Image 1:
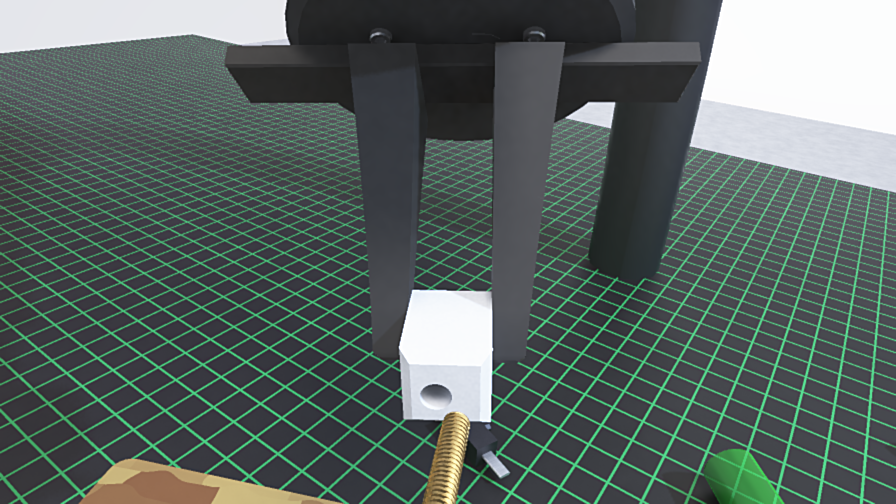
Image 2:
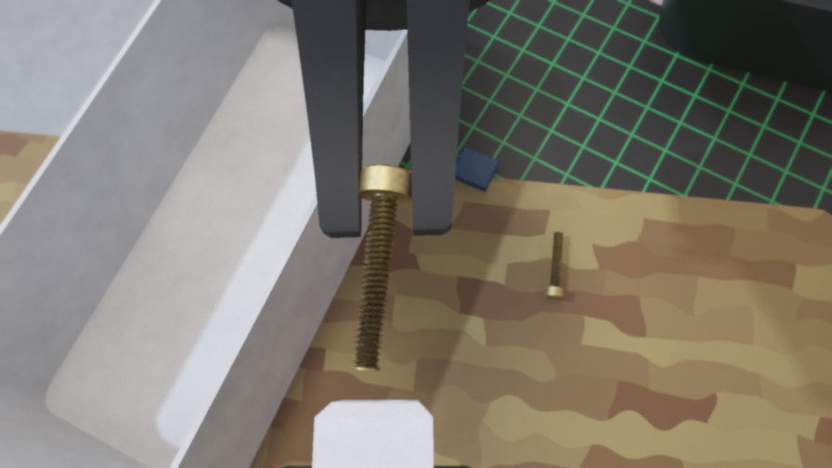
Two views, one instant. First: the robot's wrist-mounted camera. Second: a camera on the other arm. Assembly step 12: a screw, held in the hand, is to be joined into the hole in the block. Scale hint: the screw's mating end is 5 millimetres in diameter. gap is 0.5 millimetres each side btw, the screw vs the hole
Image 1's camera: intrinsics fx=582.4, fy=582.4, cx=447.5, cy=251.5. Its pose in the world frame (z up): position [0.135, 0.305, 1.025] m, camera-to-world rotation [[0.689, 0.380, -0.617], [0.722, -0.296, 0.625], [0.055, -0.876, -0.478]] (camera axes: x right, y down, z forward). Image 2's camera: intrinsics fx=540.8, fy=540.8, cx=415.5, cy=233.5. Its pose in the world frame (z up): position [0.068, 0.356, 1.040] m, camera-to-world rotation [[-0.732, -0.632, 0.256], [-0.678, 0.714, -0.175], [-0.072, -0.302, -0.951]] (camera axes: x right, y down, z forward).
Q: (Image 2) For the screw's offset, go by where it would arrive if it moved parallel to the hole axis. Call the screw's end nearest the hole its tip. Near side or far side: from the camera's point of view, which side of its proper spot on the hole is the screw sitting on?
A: Far side

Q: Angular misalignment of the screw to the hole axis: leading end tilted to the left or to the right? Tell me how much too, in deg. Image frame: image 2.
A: Left, 5°

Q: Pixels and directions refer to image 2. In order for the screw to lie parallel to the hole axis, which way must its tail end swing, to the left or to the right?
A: Left

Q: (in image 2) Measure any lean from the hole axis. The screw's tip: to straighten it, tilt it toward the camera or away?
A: Toward, by 4°.

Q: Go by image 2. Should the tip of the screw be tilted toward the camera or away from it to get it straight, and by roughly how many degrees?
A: Toward the camera, 4°

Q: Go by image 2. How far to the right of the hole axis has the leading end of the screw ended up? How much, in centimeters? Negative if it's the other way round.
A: -0.4

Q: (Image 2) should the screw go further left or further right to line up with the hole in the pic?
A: further right
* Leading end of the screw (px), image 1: [456, 421]
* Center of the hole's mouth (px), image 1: [435, 396]
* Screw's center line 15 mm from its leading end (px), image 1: [443, 484]
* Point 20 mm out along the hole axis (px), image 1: [425, 483]
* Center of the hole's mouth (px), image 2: [389, 401]
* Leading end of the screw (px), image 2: [365, 370]
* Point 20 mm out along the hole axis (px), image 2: [391, 278]
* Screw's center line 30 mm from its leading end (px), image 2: [384, 196]
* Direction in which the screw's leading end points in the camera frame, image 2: [-0.09, 0.97, -0.21]
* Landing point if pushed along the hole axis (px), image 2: [365, 400]
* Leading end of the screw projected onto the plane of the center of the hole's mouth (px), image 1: [457, 403]

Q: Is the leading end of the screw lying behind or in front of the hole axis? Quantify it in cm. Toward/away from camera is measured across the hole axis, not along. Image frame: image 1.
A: Behind, 0.1 cm
